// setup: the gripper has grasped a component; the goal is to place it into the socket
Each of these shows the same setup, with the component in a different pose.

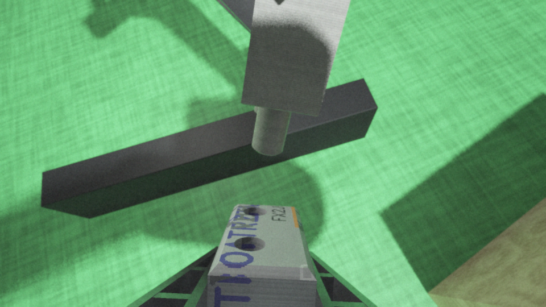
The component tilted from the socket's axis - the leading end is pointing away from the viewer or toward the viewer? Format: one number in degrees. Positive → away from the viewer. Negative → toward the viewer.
19
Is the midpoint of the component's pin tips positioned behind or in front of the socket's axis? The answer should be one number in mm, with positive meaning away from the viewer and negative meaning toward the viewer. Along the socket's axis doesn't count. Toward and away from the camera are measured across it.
-2.4
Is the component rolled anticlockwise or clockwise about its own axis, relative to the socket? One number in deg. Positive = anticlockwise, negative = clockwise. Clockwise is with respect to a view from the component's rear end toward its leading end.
4
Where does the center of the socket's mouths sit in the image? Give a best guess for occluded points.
(252, 225)
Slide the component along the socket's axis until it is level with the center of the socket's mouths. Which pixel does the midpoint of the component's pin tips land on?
(261, 228)

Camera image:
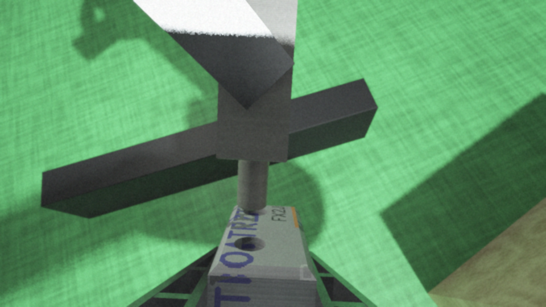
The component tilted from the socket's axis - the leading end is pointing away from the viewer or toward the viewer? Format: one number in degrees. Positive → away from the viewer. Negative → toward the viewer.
0
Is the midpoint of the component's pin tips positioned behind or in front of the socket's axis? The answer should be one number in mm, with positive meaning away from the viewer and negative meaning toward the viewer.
0.0
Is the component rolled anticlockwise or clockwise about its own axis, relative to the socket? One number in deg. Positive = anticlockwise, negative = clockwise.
0
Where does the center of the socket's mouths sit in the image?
(252, 225)
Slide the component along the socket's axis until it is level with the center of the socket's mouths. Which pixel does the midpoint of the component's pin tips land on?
(252, 225)

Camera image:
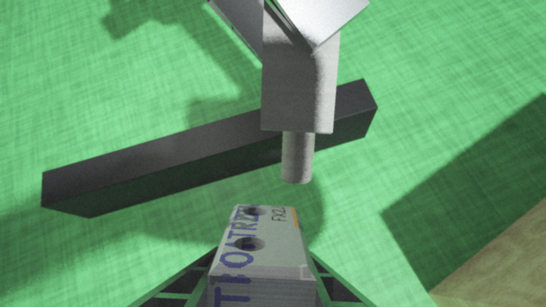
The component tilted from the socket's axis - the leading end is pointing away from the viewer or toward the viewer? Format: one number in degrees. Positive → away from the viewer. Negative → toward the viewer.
3
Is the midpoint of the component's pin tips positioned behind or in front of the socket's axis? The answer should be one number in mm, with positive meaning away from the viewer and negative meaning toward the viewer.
0.7
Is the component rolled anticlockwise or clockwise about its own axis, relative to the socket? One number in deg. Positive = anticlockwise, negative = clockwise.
-9
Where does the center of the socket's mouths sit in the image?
(252, 225)
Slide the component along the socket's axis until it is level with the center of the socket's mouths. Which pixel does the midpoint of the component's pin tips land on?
(295, 227)

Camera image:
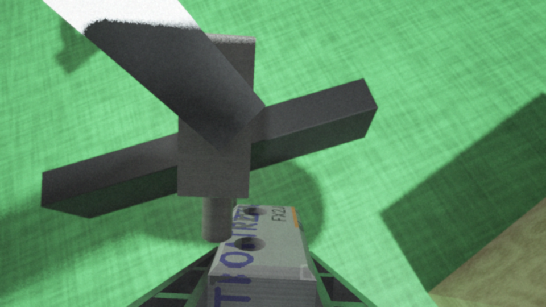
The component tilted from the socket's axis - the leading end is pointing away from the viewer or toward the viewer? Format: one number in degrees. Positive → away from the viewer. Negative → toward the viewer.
0
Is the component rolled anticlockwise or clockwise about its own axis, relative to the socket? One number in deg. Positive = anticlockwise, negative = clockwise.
4
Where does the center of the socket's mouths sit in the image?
(252, 225)
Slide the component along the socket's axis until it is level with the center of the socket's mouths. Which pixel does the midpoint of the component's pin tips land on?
(221, 224)
